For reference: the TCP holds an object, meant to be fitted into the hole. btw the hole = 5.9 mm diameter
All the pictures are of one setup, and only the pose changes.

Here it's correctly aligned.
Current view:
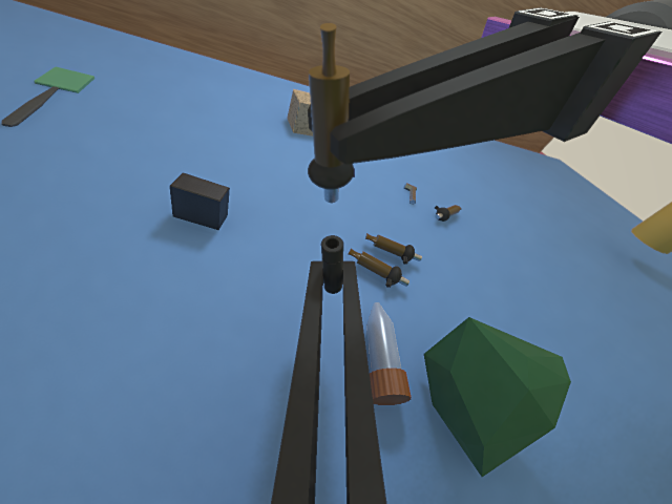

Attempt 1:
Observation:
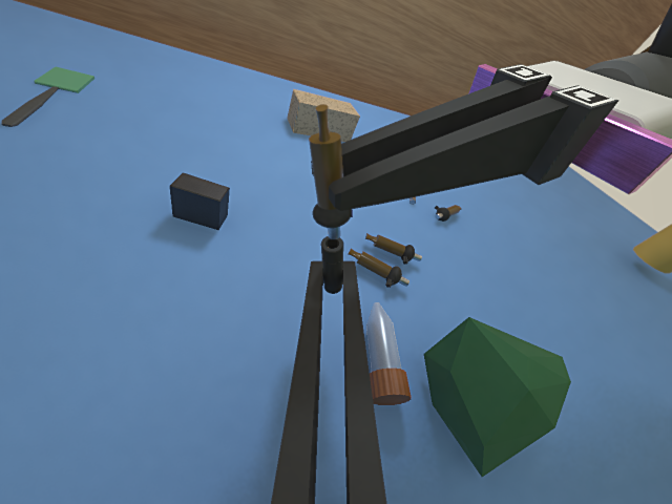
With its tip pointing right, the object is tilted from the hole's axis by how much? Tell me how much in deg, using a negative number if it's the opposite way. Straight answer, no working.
4

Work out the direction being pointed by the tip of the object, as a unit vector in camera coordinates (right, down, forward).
[0.07, 0.75, 0.65]

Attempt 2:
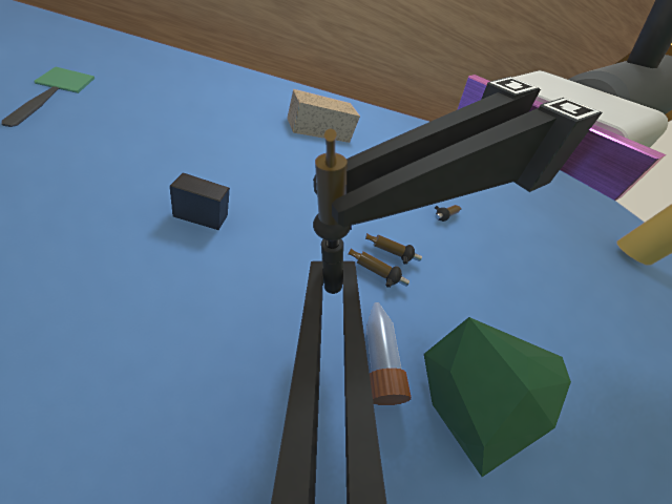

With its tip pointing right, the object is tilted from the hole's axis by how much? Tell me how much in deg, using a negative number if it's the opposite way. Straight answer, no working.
0

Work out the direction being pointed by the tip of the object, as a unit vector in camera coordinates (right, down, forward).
[0.00, 0.65, 0.76]

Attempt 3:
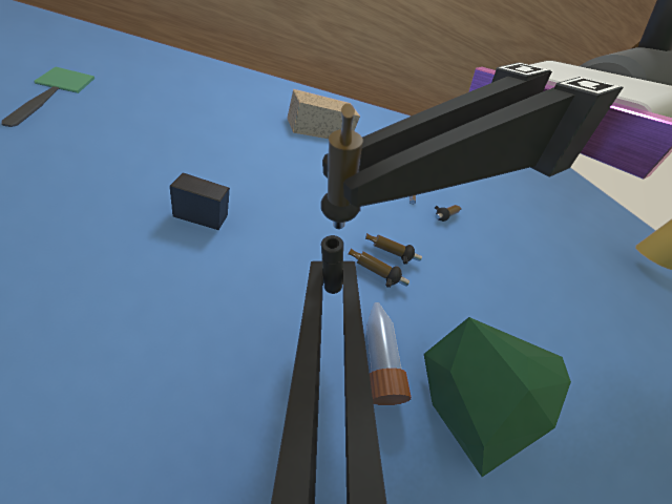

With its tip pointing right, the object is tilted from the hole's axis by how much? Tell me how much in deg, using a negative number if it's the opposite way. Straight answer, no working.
-2

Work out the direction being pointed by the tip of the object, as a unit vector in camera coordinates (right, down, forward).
[-0.04, 0.58, 0.81]

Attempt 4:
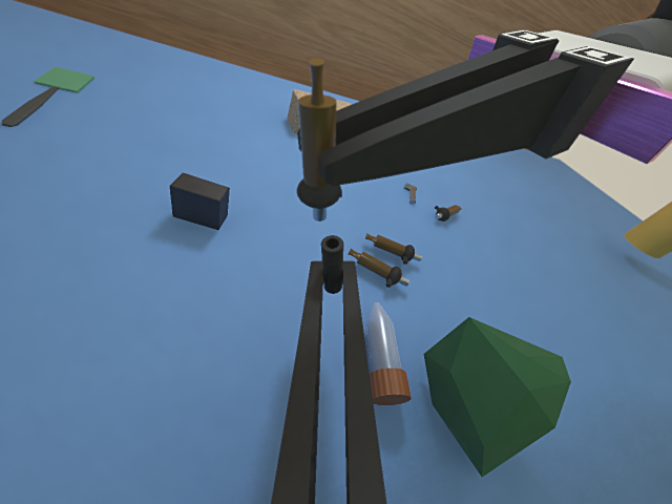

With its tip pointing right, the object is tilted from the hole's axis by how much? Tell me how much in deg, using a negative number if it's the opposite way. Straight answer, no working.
-2

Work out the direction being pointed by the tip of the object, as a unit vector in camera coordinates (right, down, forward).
[-0.03, 0.70, 0.71]

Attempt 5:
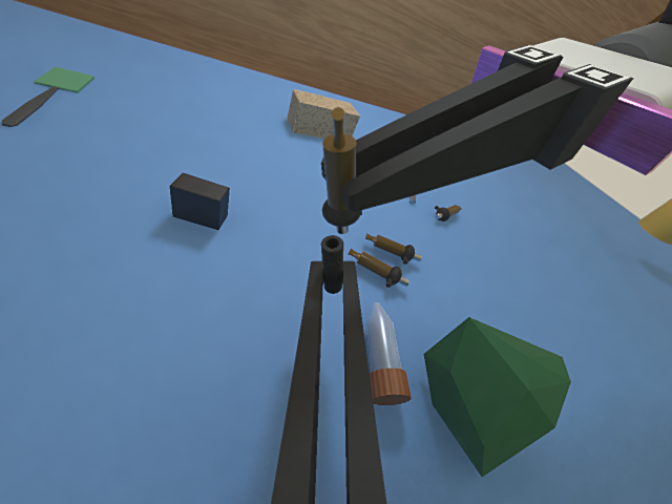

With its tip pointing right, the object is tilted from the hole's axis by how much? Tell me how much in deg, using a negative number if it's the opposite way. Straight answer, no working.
2

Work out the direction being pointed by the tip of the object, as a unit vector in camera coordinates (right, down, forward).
[0.04, 0.62, 0.78]

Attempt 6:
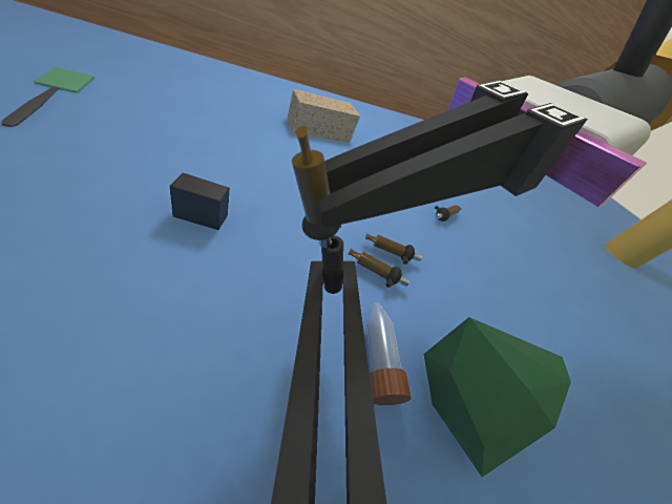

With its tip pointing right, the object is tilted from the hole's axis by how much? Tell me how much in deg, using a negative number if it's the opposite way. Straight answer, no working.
6

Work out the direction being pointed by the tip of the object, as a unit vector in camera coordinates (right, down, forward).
[0.10, 0.66, 0.75]

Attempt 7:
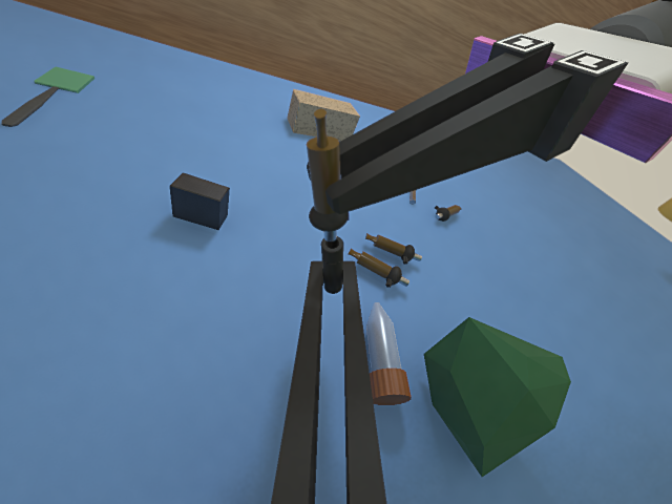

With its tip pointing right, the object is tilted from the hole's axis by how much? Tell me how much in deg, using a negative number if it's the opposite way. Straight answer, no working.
2

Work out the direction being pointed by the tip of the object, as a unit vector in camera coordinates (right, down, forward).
[0.04, 0.71, 0.70]
